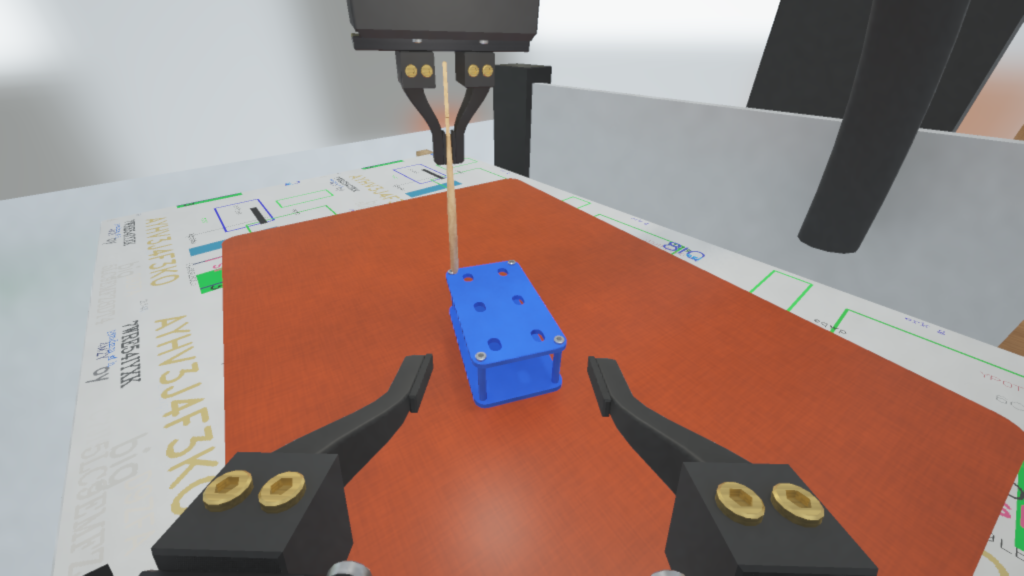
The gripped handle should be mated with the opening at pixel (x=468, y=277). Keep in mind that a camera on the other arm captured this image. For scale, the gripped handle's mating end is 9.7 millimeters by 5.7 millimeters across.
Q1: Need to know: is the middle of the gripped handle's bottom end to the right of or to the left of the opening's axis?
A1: Left

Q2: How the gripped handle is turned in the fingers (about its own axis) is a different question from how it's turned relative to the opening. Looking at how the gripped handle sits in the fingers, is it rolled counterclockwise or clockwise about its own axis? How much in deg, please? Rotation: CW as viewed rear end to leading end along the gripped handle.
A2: Unclear from this view: somewhere between 36.0° clockwise and 2.0° clockwise. A closer look or another angle would help.

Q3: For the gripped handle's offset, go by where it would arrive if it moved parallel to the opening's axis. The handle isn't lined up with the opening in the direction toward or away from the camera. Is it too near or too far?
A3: Too near

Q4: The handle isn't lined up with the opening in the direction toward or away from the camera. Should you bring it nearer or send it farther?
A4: Farther

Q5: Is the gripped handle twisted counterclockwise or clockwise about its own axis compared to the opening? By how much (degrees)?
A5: Unclear from this view: somewhere between 38.0° clockwise and 4.0° clockwise. A closer look or another angle would help.

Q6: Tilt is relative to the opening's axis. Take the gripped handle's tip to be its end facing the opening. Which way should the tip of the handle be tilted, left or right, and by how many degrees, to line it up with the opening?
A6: Right, 1.8 degrees

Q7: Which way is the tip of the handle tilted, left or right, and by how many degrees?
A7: Left, 1.8 degrees

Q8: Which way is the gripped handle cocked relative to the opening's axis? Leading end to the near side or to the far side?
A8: Near side

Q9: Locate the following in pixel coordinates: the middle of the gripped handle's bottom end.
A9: [454, 272]

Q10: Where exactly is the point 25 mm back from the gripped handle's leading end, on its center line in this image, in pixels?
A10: [453, 241]

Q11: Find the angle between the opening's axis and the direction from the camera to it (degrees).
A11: 57.1°

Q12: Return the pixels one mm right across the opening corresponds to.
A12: 1.3

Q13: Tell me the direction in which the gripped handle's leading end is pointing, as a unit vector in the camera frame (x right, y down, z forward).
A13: [-0.02, 0.86, 0.51]

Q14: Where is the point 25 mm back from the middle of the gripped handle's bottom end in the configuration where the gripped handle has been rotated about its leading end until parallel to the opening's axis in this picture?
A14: [452, 242]

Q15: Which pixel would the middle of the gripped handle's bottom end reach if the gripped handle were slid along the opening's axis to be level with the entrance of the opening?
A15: [455, 282]
